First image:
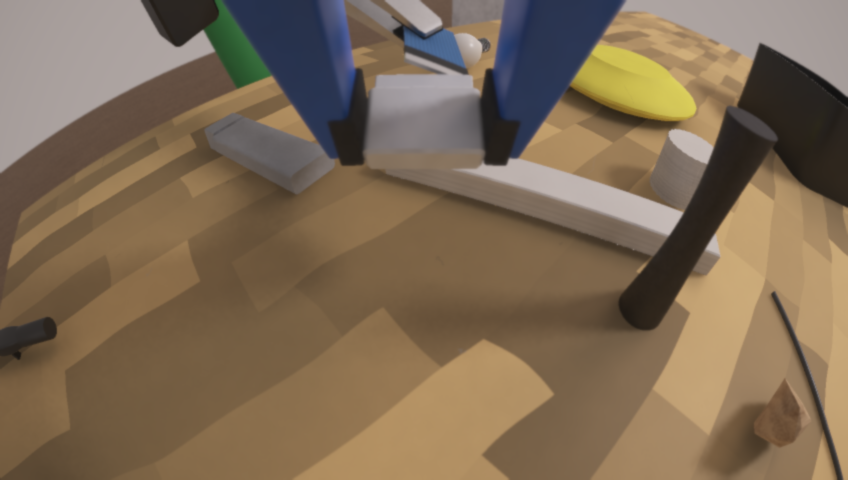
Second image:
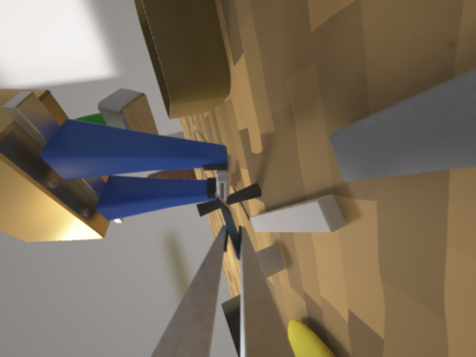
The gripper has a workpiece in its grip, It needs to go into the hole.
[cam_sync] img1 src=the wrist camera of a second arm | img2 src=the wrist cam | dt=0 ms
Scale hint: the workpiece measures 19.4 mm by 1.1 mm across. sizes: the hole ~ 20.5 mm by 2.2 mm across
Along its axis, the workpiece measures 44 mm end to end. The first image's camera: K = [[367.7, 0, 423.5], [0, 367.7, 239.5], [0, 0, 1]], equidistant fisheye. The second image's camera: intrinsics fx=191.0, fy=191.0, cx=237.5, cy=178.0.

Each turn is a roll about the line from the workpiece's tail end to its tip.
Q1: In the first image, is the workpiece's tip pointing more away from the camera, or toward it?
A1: toward
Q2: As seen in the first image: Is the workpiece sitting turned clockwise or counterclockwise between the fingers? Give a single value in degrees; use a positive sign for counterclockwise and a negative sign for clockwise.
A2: -25.3
